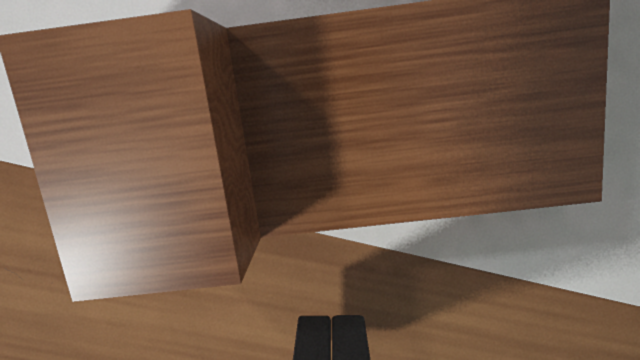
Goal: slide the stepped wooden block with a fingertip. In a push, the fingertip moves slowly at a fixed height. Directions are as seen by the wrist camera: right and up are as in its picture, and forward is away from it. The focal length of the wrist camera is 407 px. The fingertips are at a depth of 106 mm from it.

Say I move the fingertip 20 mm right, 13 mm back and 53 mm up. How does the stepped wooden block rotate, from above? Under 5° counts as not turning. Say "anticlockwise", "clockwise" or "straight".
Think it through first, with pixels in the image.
The push goes from [331, 347] to [422, 139].
In the image, it goes mostly up.
The center of mass is at [302, 130].
The push's line passes right of the center of mass.
Pushing up, right of the center of mass, turns it counterclockwise.
Answer: anticlockwise
